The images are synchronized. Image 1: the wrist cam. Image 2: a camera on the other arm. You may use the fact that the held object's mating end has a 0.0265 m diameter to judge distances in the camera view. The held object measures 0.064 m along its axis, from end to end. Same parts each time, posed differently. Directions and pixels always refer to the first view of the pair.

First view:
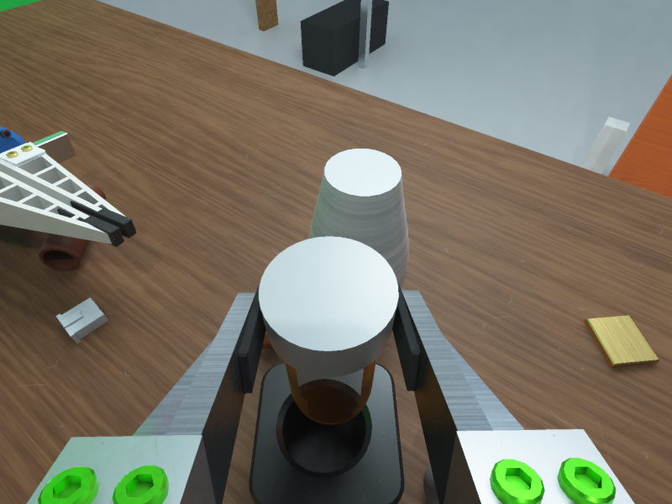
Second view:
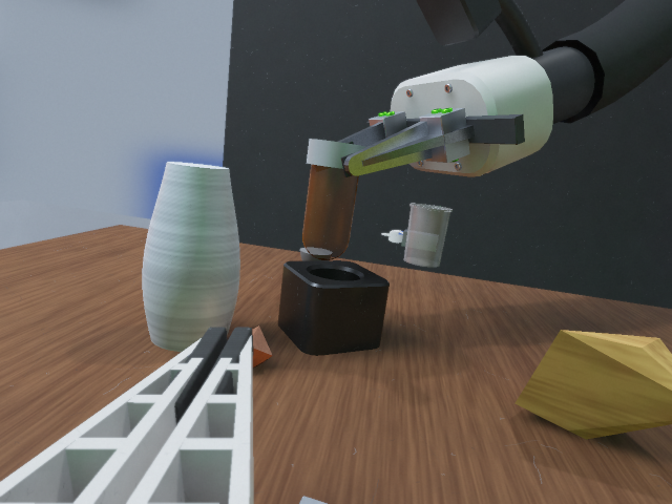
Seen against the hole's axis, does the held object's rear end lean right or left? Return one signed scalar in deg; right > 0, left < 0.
-0.4
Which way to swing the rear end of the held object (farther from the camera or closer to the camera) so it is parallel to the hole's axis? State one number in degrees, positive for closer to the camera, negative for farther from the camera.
-0.8
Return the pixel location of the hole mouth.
(324, 424)

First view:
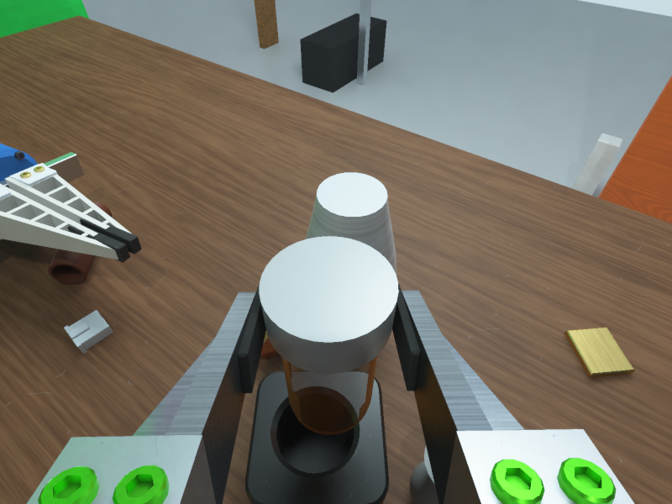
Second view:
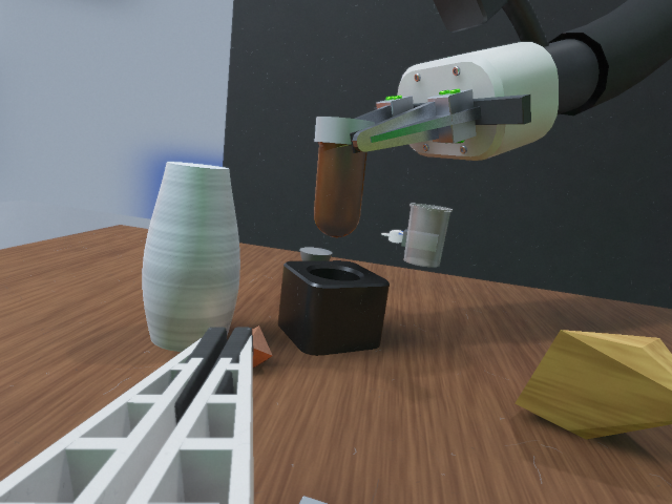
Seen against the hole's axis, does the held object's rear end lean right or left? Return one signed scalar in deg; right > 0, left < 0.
0.0
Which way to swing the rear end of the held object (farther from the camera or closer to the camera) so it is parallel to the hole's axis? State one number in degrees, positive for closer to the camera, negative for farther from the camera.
2.1
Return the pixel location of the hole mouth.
(315, 428)
